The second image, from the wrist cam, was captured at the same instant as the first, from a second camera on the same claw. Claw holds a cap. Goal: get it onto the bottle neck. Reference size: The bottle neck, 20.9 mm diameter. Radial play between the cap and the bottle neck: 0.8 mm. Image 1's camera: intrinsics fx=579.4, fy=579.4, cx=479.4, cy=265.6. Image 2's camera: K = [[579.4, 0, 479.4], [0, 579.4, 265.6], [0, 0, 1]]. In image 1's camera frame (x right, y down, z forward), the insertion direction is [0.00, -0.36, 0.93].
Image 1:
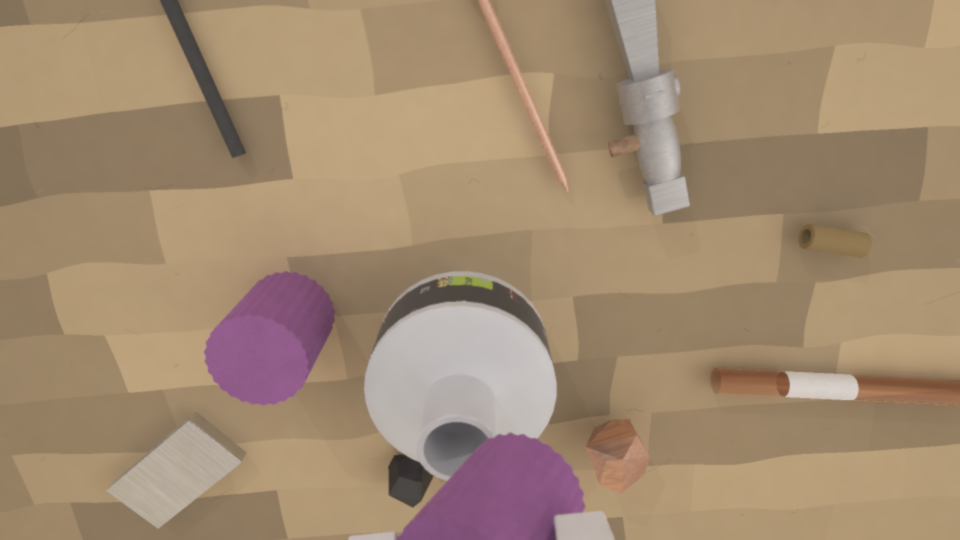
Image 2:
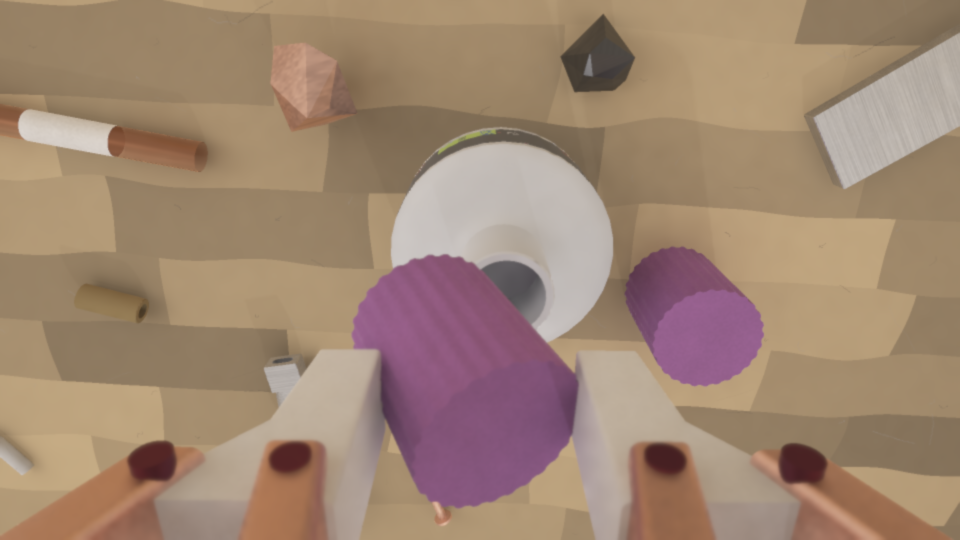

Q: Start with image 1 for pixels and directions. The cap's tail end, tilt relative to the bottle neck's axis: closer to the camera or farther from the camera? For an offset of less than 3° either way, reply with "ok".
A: Closer
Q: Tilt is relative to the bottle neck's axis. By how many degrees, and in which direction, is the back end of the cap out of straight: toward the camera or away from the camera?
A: 7°, toward the camera
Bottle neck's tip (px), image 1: (457, 450)
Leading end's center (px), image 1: (524, 490)
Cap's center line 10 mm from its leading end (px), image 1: (506, 516)
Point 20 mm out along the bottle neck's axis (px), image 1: (454, 509)
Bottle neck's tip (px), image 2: (506, 297)
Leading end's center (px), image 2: (425, 320)
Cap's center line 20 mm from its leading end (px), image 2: (470, 388)
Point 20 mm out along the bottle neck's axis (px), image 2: (510, 344)
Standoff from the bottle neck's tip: 14.2 mm
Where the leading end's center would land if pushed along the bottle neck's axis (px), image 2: (431, 289)
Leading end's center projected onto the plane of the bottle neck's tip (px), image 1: (520, 449)
